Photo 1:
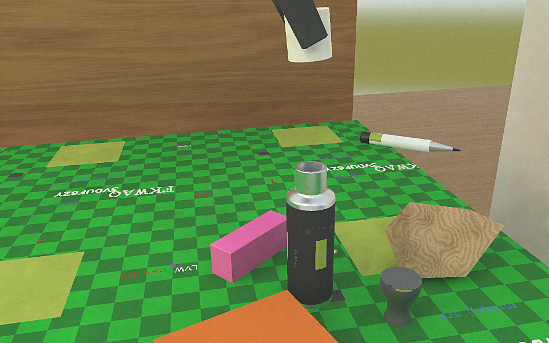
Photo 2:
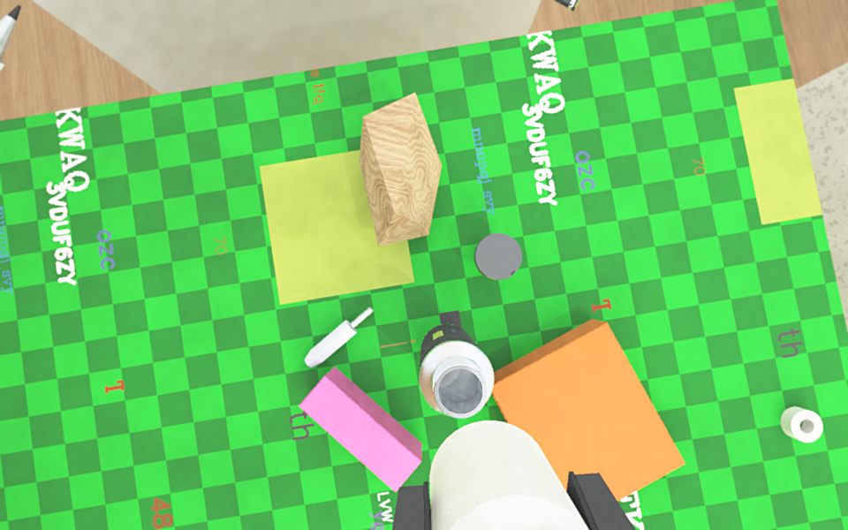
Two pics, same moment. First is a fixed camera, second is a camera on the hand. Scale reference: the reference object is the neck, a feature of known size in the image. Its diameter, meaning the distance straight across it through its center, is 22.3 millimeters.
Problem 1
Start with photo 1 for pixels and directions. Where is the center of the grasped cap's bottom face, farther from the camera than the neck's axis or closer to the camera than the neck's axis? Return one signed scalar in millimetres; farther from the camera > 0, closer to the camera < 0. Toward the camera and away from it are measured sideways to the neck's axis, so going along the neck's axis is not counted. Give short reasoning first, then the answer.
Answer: Photo 1: leading end at (310, 58), neck at (310, 166)
Photo 2: leading end at (489, 478), neck at (460, 391)
Let g be the gap along the axis, d the offset away from photo 1's camera, and s the offset to the right in photo 1
s ≈ -1.0 mm
In photo 1 it looks 68.2 mm out along the axis: 0.93 g + 0.37 d = 68.2
In photo 2 it looks -0.1 mm across the axis (right is positive): -0.91 d + 0.4 s = -0.1
Solving: g = 73.5 mm, d = -0.3 mm
Answer: -0.3
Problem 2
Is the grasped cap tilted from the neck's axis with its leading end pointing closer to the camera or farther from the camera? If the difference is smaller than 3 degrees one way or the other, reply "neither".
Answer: neither
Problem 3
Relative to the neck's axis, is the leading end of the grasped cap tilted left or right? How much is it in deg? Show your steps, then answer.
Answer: Leading end at (310, 58)
10 mm back along its center line: (308, 42)
If it were straight, that would be at (310, 41)
The difference has a component of 1.4 px left
At about 1.61 px/mm, that's 1.4 / 1.61 = 0.9 mm
Its rear end leans asin(0.9 / 10) = 5° that way, so its leading end points right
Answer: right, 5 degrees
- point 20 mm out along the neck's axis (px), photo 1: (311, 139)
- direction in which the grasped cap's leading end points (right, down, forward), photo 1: [0.11, 0.92, 0.39]
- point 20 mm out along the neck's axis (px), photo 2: (465, 405)
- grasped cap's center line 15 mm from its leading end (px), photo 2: (501, 521)
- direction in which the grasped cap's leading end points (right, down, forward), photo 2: [0.00, -0.04, 1.00]
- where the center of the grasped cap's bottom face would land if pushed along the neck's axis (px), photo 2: (461, 393)
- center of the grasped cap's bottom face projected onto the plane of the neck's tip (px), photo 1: (309, 166)
